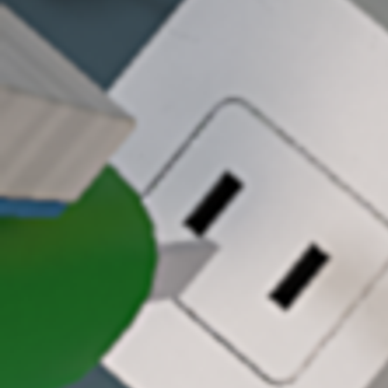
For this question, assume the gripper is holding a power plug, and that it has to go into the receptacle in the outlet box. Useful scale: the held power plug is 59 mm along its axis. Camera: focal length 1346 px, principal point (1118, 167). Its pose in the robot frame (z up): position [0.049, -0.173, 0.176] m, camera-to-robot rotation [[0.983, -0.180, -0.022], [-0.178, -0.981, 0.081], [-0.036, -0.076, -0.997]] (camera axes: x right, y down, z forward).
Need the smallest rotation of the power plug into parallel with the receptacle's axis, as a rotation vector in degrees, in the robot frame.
[-7, -6, 0]
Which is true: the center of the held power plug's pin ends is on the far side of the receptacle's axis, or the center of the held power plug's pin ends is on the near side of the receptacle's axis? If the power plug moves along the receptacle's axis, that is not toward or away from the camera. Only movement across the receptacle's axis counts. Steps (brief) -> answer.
Tip at (142, 226), receptacle at (256, 240)
Gap along the axis ≈ 15.0 mm
Pushed straight in, it lands at (246, 231)
Its miss has a component of 10.1 px to the far side
Scale that way ≈ 8.96 px/mm
Offset = 10.1 / 8.96 = 1.1 mm
Answer: far side
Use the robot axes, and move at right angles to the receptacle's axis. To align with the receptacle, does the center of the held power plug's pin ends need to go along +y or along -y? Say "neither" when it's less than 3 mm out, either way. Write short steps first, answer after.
Move toward the bottom of the picture ≈ 1.0 mm, along [-0.21, -0.98, 0.00]
Move to the far side ≈ -1.1 mm, along [-0.98, 0.21, 0.00]
y: 1.0 × -0.98 + -1.1 × 0.21 = -1.2 mm
Answer: neither
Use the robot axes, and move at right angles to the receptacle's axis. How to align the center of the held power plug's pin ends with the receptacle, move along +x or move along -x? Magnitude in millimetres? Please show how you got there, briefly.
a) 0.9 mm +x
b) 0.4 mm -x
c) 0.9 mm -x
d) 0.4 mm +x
Move toward the bottom of the picture ≈ 1.0 mm, along [-0.21, -0.98, 0.00]
Move to the far side ≈ -1.1 mm, along [-0.98, 0.21, 0.00]
x: 1.0 × -0.21 + -1.1 × -0.98 = 0.9 mm
Answer: a
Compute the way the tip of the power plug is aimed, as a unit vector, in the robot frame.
[-0.10, 0.11, -0.99]
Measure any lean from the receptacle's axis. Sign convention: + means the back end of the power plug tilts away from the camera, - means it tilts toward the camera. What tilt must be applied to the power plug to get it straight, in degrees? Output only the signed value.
+7
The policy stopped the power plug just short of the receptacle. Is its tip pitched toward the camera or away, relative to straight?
Its tip is pitched away from the camera.
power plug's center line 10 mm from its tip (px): (71, 233)
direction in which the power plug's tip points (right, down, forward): [-0.08, -0.02, 1.00]
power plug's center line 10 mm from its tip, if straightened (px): (58, 223)
